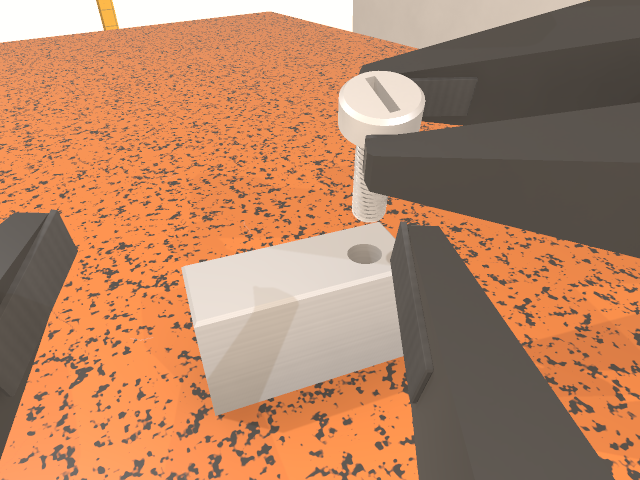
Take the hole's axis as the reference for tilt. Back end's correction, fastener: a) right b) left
b
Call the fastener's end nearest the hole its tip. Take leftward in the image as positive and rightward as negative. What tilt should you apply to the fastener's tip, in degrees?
-3°
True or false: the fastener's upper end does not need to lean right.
true
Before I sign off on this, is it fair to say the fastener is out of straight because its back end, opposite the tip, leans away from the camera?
No
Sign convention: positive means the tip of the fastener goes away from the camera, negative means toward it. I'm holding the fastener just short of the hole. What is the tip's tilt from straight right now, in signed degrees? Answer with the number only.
20
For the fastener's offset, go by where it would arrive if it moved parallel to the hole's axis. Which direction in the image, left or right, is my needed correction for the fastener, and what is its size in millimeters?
Left, 0.7 mm
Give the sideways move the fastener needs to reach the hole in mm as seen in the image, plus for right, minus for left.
-0.7 mm
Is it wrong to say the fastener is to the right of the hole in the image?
No
